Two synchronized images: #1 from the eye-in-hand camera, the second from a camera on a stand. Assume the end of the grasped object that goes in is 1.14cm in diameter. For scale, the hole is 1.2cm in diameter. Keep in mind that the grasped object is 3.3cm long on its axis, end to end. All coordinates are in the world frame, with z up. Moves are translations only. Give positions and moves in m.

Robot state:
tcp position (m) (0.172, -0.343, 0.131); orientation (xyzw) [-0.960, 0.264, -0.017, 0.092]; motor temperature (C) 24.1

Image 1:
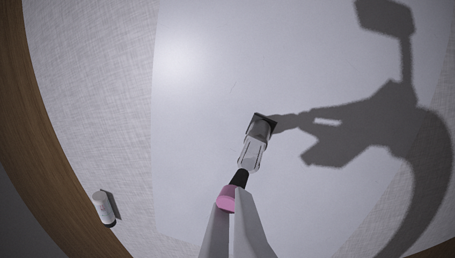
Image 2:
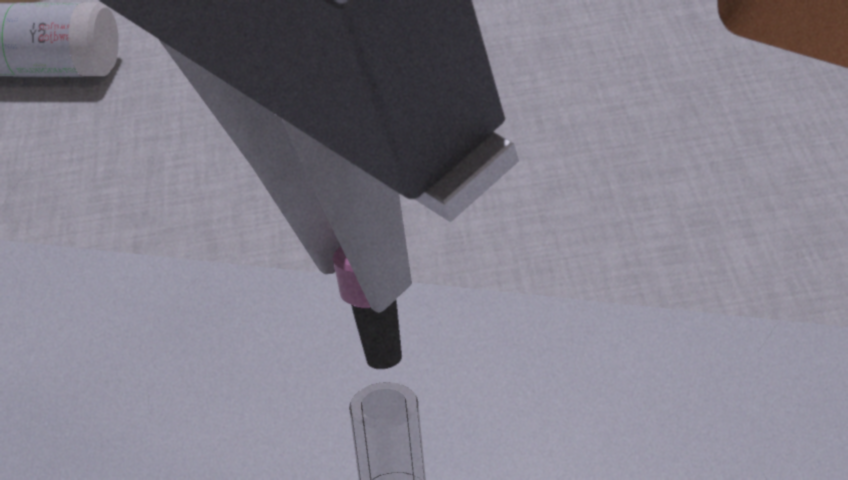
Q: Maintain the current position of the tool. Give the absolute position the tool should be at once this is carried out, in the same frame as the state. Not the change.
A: (0.172, -0.343, 0.131)
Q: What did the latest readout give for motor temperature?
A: 24.1 C
